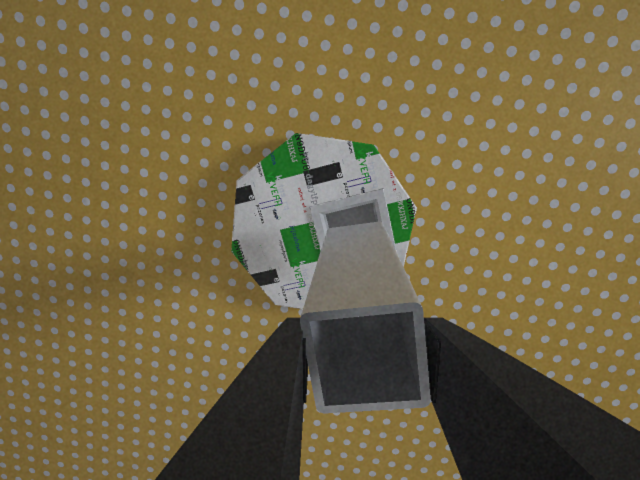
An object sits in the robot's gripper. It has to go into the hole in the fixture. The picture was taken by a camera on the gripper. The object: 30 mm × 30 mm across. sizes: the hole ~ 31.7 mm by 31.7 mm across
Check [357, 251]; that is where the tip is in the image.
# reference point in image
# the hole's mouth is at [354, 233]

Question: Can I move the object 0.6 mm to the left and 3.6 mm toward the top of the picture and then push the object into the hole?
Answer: No. Swing the object's tail end 2 degrees to the right, pivoting on its tip. Roll it 5 degrees anticlockwise, as seen from its tail end. Then make that move, and push it straight in.

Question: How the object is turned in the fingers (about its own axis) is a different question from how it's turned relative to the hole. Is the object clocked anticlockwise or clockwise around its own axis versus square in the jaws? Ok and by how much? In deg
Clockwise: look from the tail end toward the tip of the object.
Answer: 9 degrees anticlockwise
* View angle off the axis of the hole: 14 degrees
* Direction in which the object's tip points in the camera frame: [0.09, -0.26, 0.96]
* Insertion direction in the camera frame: [0.05, -0.25, 0.97]

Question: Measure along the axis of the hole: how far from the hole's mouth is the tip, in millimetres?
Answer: Hard to tell when looking along the axis: probably 9 to 30 mm. A side view would settle it.
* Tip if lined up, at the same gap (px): [356, 245]
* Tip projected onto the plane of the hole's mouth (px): [355, 239]
